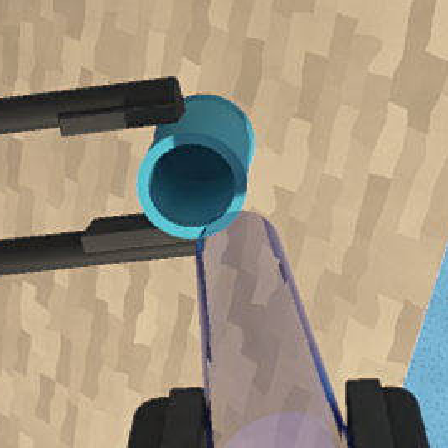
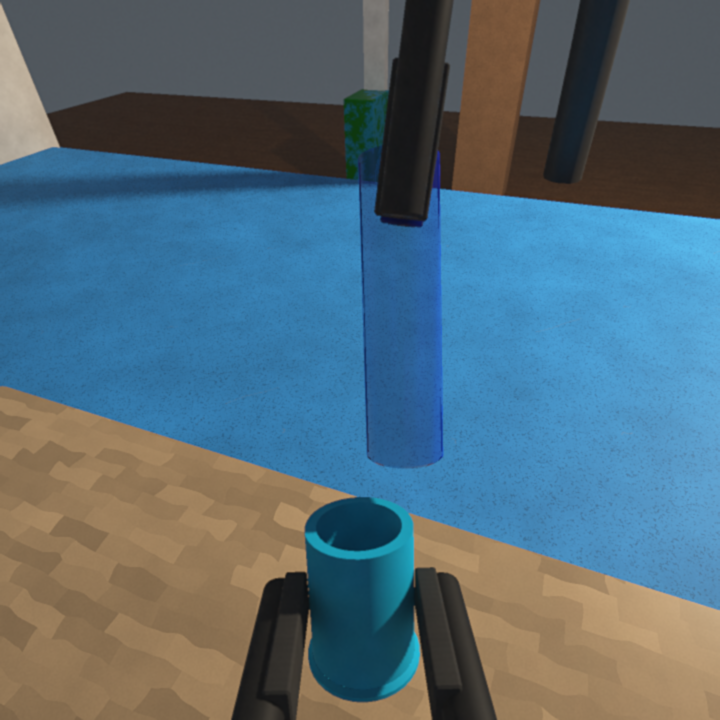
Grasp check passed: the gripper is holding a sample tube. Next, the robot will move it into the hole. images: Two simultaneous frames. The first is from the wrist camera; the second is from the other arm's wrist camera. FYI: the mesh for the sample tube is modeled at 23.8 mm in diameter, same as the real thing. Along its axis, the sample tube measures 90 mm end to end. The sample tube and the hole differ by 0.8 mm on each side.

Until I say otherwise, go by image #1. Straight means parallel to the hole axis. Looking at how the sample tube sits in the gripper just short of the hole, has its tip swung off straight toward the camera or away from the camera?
Its tip has swung 2.0° away from the camera.

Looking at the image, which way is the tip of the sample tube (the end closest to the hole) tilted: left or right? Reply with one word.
left

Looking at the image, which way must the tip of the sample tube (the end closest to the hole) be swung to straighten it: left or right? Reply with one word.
right

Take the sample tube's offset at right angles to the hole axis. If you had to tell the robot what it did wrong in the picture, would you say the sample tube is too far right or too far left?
I'd say it's too far right.

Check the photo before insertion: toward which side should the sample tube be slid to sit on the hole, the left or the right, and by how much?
The left, 16.1 mm

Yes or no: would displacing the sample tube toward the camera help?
Yes

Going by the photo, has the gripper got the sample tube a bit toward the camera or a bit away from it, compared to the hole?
A bit away from the camera, 10.4 mm.

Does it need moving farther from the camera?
No.
